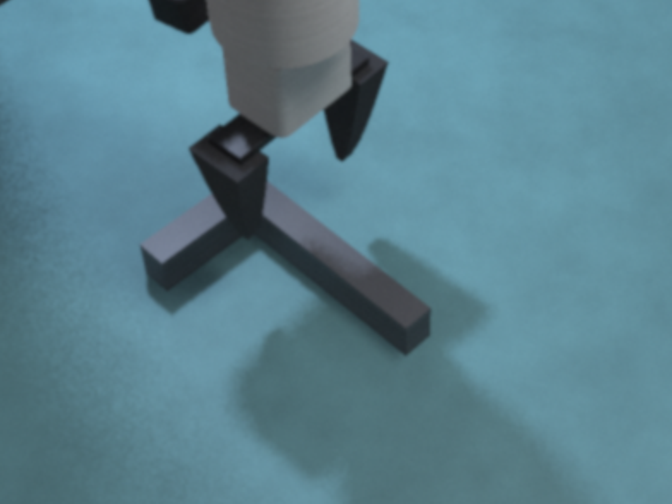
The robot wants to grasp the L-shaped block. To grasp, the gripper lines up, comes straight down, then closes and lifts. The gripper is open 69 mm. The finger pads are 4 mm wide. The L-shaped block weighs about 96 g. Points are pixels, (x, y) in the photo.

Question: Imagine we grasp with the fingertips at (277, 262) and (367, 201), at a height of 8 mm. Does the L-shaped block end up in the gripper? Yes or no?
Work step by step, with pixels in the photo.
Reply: Way in: clear.
The fingers overlap it by 18 mm from their tips.
Width at the pads: 19 mm
Once gripped, the pads press on it head-on.
Weight: about 96 g
Center of mass: (286, 252), 13 mm horizontally from the middle of where it's gripped
The pads can hold that.
Answer: Yes
